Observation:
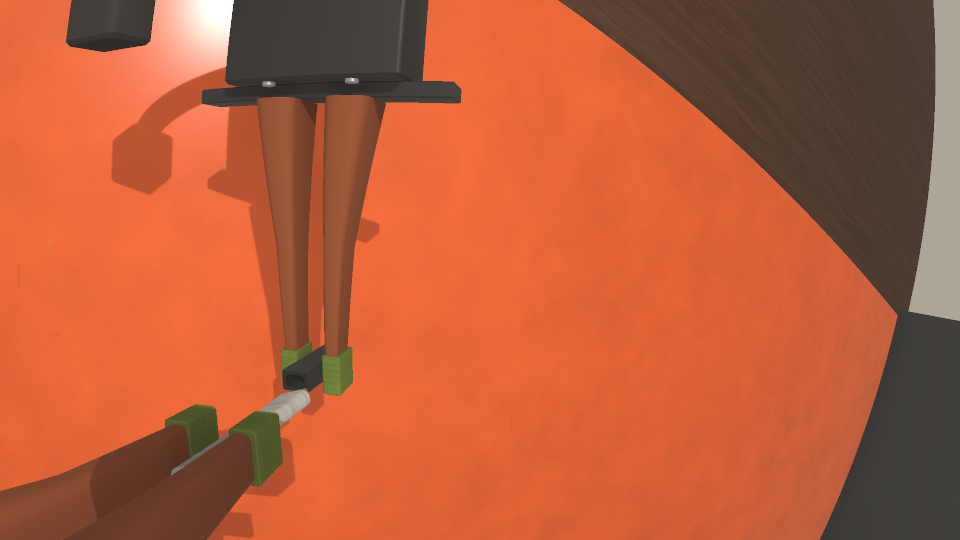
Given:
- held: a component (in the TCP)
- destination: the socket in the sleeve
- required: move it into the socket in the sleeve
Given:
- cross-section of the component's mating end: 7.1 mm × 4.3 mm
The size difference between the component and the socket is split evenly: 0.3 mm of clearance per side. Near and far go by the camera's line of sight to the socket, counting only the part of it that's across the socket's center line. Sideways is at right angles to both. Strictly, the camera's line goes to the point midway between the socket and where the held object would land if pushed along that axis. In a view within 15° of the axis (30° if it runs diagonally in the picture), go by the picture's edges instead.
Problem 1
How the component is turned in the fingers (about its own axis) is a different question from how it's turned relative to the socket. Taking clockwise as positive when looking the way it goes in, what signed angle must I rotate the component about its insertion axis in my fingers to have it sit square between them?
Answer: 13.7°
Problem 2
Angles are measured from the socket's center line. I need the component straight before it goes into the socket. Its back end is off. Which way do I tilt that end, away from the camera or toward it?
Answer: Away from the camera.
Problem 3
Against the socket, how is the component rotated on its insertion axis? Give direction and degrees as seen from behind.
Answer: Anticlockwise 15.8°
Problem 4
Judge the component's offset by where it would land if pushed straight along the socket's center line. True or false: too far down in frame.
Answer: True
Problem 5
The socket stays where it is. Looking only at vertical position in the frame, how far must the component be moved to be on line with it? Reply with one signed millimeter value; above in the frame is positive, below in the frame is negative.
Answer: +5 mm
